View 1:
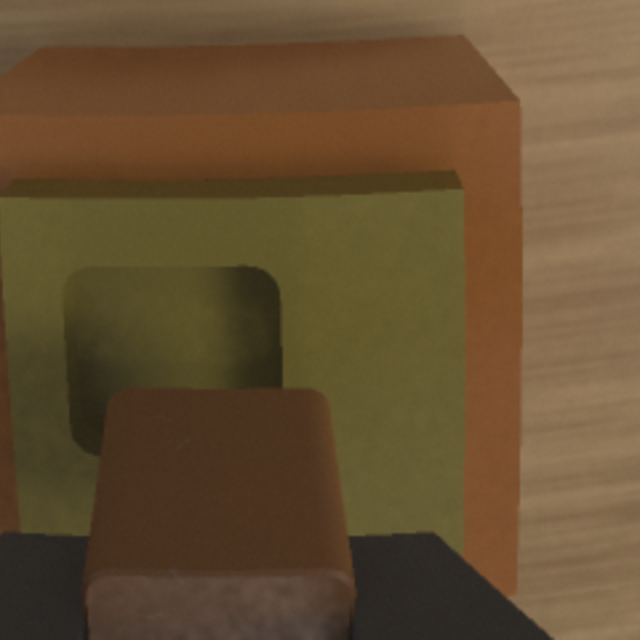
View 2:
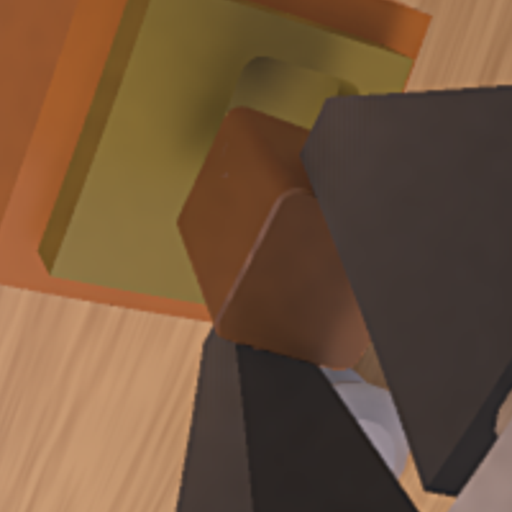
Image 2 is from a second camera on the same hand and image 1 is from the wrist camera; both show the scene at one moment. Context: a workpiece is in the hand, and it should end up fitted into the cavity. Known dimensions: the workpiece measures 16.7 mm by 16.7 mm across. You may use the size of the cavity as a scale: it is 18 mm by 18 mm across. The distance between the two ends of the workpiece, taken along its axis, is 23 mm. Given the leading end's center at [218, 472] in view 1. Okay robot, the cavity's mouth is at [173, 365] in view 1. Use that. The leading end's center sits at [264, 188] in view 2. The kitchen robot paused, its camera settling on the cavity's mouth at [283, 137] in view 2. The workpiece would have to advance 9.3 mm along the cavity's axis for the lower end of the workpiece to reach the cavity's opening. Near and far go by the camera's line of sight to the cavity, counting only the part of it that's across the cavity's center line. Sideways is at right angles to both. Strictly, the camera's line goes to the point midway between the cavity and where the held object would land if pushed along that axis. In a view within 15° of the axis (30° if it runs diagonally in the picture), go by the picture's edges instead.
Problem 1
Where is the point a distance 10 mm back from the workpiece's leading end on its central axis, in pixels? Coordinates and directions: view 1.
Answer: [218, 549]
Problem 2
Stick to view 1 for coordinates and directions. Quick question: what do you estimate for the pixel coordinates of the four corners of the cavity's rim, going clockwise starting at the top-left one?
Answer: [60, 265], [279, 265], [285, 458], [72, 456]
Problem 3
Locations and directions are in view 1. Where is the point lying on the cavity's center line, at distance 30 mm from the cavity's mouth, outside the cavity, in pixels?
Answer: [126, 531]
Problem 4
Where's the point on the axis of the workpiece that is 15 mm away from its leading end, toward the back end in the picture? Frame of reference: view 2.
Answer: [300, 249]
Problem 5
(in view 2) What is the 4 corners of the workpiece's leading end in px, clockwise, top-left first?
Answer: [231, 100], [357, 146], [294, 269], [170, 230]
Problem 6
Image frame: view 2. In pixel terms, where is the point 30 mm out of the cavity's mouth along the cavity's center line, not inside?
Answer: [412, 243]
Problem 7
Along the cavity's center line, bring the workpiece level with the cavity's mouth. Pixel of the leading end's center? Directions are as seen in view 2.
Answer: [233, 158]
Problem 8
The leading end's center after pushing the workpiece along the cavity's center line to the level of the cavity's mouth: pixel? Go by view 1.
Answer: [225, 425]
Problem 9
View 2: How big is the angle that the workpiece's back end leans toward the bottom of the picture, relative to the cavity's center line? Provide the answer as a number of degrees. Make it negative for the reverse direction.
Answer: 7
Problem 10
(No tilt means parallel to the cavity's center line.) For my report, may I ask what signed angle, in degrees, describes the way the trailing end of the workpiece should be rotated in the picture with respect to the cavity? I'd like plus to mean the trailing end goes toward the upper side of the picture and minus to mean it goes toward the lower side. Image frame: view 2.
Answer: +7°
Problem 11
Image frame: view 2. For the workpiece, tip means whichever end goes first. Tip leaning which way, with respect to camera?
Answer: Away from the camera.
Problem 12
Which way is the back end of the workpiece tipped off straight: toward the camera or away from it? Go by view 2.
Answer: The back end is tipped toward the camera.
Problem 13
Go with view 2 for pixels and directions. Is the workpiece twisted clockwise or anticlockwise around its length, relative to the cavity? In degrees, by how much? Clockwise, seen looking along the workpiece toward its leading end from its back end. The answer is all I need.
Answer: 2° clockwise
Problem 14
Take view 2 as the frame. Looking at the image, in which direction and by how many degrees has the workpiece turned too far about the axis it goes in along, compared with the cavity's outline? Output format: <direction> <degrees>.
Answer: clockwise 2
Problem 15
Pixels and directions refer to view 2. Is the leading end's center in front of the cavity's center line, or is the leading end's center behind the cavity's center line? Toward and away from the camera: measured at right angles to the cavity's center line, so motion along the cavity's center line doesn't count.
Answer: in front
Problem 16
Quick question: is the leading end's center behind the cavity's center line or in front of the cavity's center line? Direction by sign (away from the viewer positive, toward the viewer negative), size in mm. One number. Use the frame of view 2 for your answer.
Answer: -3.7
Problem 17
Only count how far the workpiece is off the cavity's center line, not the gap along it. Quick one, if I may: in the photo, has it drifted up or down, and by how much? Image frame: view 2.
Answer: Down, 6.0 mm
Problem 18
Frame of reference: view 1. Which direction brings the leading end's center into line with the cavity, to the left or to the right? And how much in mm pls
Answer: 5.3 mm left
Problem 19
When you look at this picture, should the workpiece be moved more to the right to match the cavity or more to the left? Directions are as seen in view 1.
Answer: left
